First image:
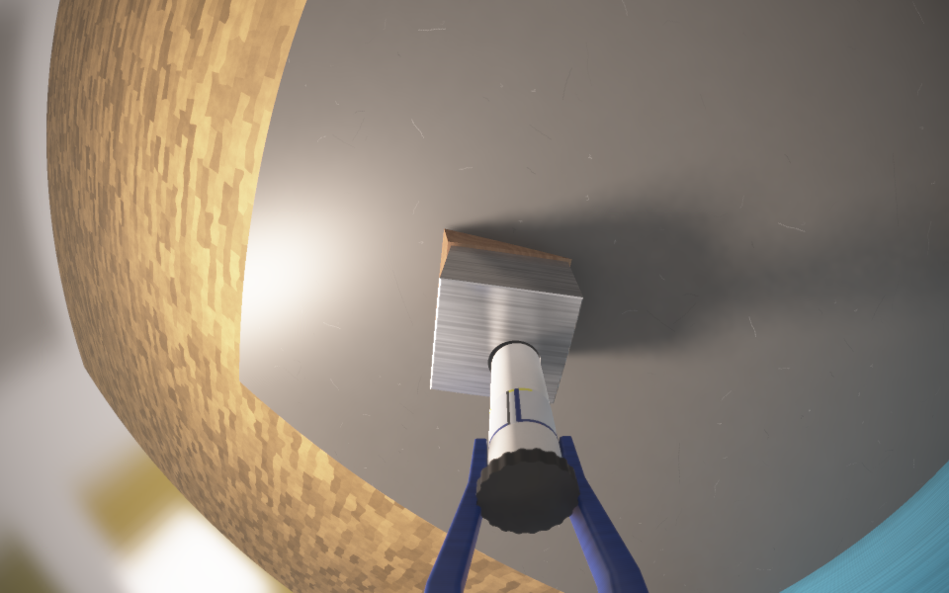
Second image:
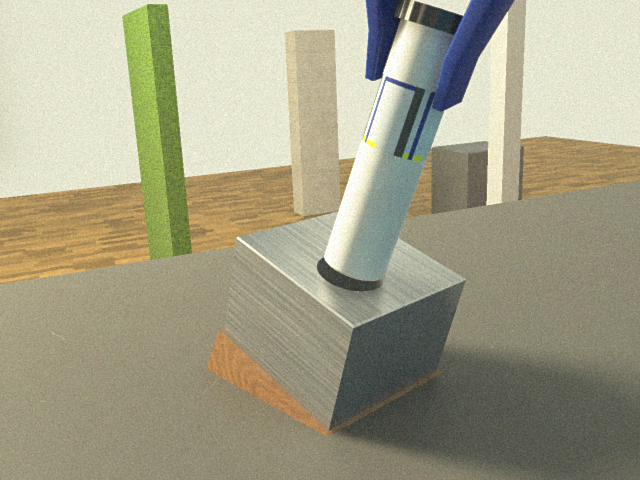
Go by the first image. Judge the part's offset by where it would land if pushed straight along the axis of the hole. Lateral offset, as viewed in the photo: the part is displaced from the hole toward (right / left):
Right
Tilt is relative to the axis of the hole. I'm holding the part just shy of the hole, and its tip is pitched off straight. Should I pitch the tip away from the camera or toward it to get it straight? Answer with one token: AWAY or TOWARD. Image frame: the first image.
TOWARD
